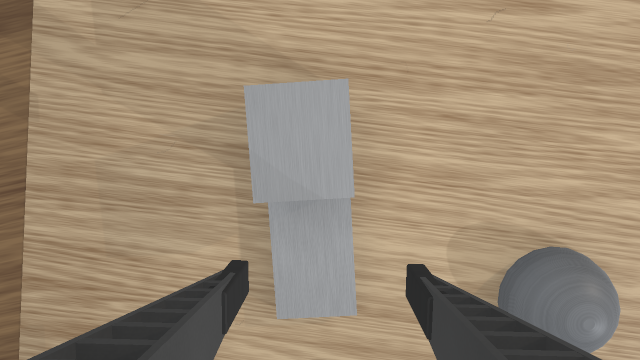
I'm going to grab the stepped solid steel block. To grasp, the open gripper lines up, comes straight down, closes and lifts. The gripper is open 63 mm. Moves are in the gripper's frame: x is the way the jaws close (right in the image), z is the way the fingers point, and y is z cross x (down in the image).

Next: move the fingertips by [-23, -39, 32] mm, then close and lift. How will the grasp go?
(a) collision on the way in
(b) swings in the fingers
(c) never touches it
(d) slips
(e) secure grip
a
